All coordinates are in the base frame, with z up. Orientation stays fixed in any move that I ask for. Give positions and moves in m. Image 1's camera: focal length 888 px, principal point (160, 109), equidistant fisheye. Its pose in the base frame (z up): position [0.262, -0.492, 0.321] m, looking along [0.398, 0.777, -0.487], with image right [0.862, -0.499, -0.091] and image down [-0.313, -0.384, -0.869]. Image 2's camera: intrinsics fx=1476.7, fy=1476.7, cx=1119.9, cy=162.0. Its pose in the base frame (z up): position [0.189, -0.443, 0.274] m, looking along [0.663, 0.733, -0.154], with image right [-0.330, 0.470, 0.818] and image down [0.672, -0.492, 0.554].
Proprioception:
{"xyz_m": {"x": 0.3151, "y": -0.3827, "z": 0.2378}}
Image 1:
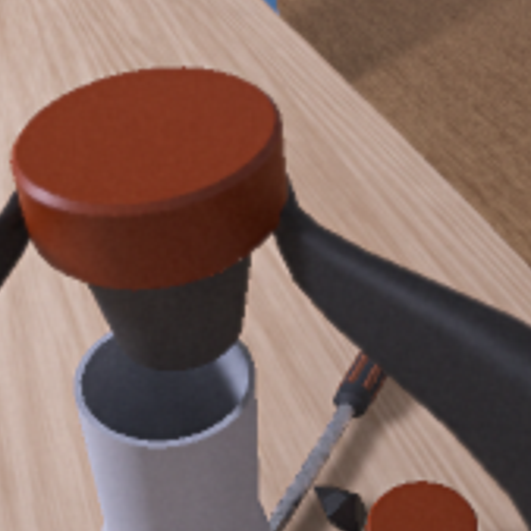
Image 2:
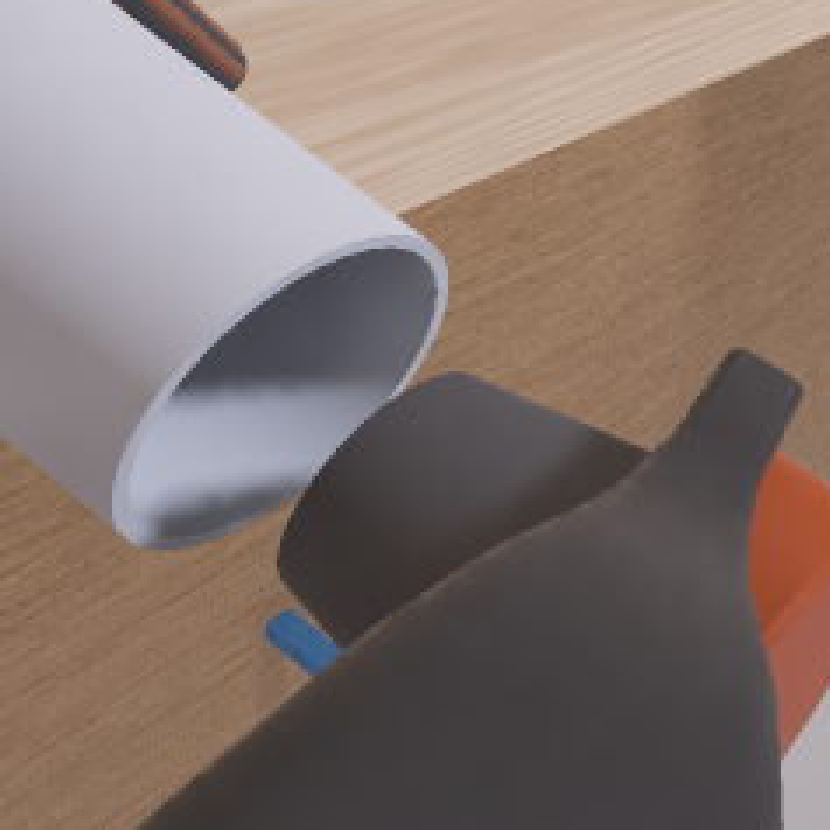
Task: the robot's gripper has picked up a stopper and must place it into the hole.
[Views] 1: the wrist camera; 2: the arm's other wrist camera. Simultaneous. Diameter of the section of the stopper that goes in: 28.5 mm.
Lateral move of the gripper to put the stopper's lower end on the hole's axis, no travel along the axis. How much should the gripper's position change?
{"x": -0.0044, "y": -0.0006, "z": 0.0000}
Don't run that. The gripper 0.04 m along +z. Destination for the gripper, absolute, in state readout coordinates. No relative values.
{"x": 0.3151, "y": -0.3827, "z": 0.2778}
